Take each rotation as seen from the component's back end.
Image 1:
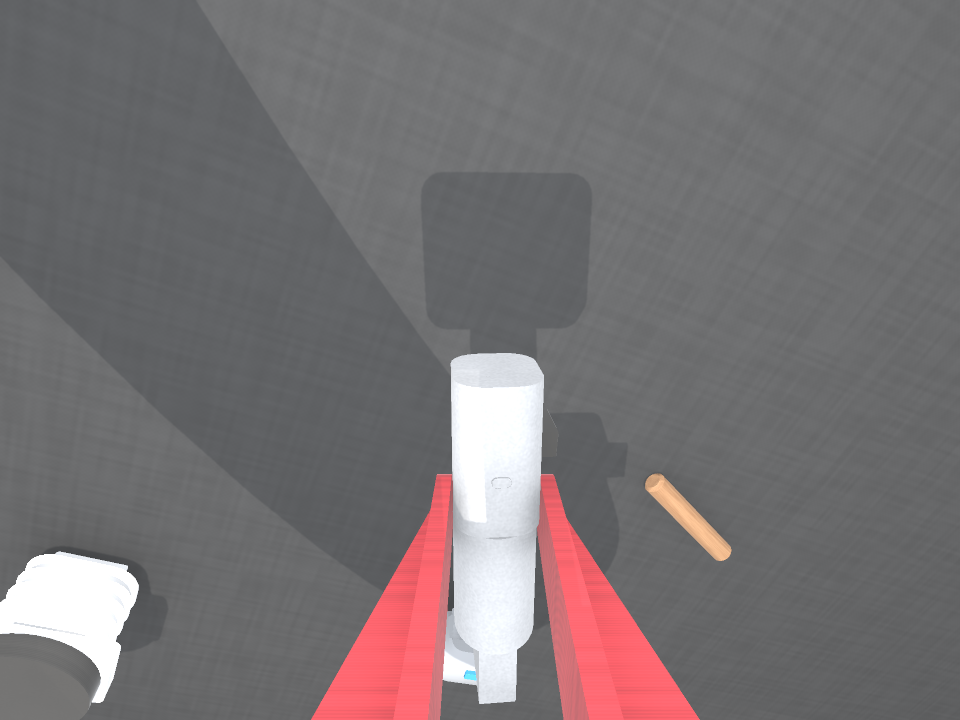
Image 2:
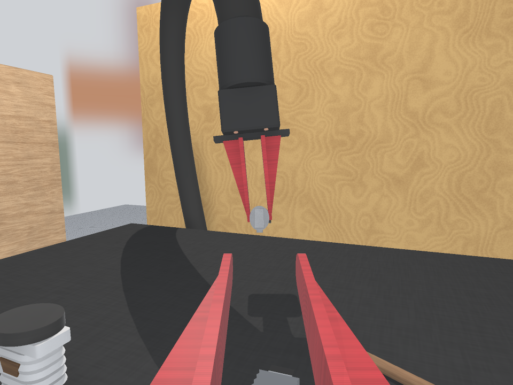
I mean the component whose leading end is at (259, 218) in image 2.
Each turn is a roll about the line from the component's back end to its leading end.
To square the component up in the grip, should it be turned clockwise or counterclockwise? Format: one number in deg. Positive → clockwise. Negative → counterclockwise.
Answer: 5
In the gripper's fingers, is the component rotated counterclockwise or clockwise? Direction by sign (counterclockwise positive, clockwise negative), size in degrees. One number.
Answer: 5
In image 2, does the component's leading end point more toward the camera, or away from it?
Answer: toward
